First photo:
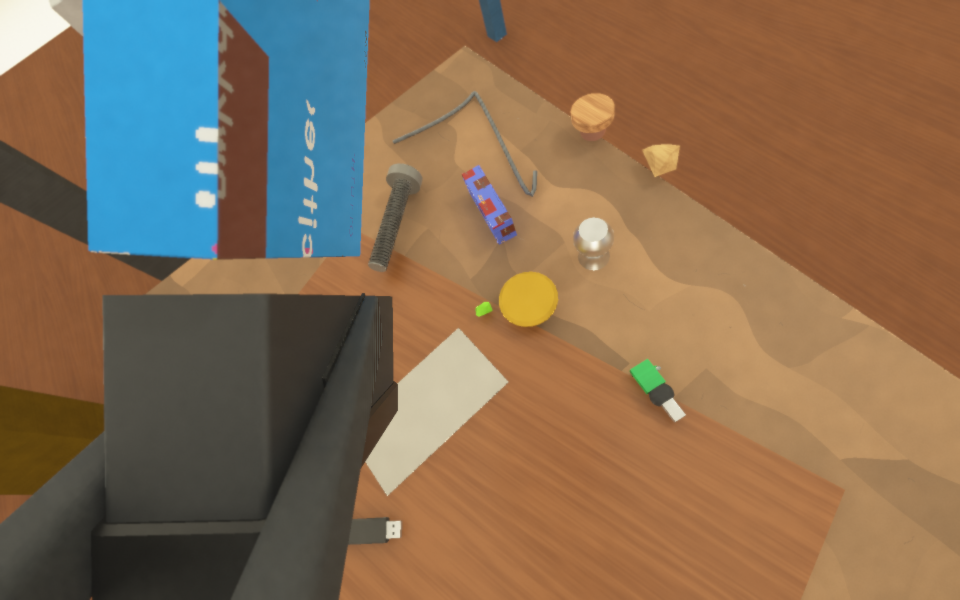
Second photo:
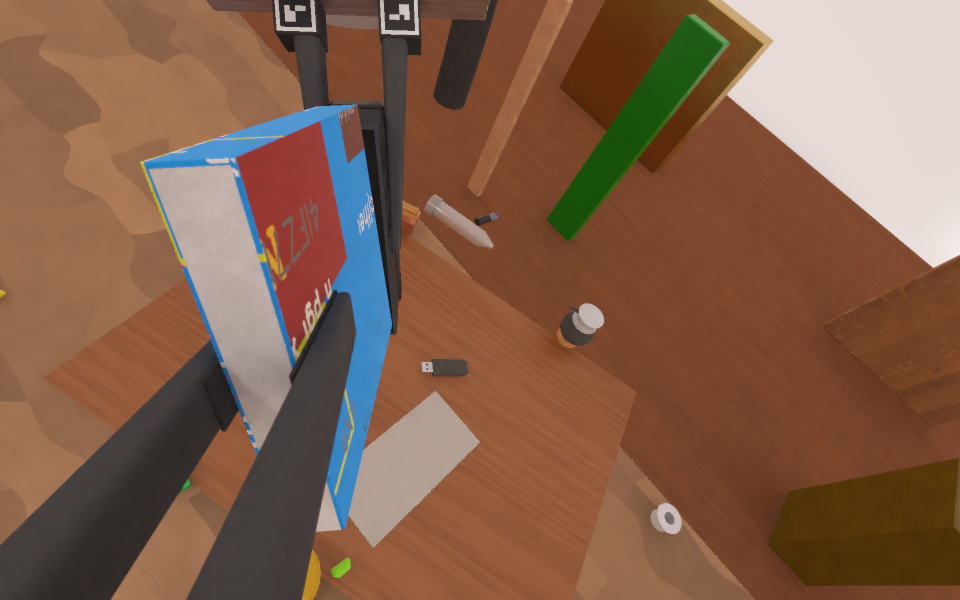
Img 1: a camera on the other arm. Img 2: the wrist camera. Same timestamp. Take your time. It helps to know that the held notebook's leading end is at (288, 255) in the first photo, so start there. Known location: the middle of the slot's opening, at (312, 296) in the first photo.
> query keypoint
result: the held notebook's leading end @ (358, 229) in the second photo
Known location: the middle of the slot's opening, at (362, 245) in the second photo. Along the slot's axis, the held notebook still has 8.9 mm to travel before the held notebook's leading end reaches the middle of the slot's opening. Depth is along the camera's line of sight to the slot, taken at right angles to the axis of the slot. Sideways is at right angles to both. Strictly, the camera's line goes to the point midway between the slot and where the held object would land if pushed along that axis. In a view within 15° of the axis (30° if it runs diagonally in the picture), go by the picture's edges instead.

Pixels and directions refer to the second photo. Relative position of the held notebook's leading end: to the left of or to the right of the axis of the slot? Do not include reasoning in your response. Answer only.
Left
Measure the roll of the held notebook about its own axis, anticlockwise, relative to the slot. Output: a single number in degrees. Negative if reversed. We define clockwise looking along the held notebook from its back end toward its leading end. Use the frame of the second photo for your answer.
4
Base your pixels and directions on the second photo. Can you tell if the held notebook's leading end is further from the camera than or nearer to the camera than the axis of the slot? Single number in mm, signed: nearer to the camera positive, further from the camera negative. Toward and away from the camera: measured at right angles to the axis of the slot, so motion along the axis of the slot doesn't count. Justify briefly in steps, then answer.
The second photo: leading end at (358, 229), slot at (362, 245)
The first photo: leading end at (288, 255), slot at (312, 296)
Let g be the gap along the axis, d the offset away from the second photo's camera, and s the offset to the right in the second photo
s ≈ -2.7 mm
In the second photo it looks -6.2 mm out along the axis: 0.46 g + 0.89 d + 0.01 s = -6.2
In the first photo it looks 8.9 mm out along the axis: 1.0 g - 0.01 d = 8.9
Solving: g = 8.8 mm, d = -11.5 mm
=> 11.5
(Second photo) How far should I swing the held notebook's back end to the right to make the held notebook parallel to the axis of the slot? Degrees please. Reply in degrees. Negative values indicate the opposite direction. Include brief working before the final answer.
Leading end at (358, 229)
50 mm back along its center line: (327, 285)
If it were straight, that would be at (341, 299)
The difference has a component of 17.2 px to the left
At about 3.54 px/mm, that's 17.2 / 3.54 = 4.9 mm
Its back end leans asin(4.9 / 50) = 6° that way, so its leading end points to the right
=> 6
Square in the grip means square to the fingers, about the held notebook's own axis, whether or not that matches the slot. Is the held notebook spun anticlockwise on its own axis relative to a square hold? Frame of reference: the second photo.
Yes
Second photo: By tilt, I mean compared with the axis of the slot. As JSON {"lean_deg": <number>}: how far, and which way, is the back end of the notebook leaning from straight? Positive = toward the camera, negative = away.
{"lean_deg": 4}
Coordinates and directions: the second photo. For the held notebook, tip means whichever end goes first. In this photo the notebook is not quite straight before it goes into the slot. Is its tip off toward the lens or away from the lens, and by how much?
Away from the lens, 4°
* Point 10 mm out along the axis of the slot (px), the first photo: (312, 255)
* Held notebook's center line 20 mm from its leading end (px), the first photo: (290, 161)
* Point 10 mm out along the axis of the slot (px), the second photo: (359, 257)
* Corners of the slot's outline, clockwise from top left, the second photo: (319, 129), (374, 129), (393, 332), (353, 334)
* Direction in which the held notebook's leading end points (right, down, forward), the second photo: [-0.06, -0.48, 0.88]
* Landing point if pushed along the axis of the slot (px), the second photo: (361, 220)
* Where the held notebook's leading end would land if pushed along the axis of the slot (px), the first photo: (288, 295)
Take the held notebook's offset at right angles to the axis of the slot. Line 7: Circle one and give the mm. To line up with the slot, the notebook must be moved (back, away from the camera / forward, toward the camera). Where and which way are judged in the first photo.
Back, away from the camera, 10.7 mm
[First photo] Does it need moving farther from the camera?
Yes.
